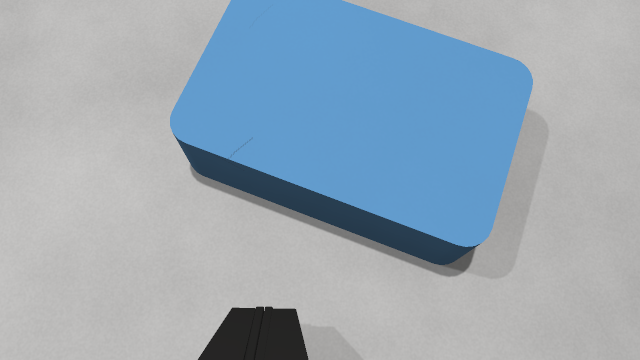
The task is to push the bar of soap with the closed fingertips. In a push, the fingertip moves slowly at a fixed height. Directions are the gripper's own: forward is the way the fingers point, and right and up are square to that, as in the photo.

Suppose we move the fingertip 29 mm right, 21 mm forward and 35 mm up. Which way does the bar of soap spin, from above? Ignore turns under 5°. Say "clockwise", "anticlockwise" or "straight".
anticlockwise

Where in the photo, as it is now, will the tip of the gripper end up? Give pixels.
(382, 171)

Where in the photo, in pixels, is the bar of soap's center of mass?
(351, 119)

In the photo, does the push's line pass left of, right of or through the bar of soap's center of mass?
Right of it
